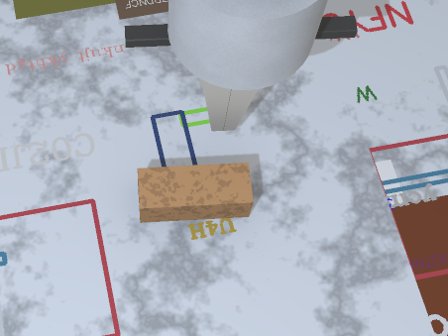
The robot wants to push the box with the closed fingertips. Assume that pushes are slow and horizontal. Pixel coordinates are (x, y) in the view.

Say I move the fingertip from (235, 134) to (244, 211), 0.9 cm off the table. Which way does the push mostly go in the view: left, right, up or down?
down

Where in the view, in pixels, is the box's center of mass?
(193, 192)

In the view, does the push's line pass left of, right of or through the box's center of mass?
Right of it

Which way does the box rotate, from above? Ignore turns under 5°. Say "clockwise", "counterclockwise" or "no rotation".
clockwise
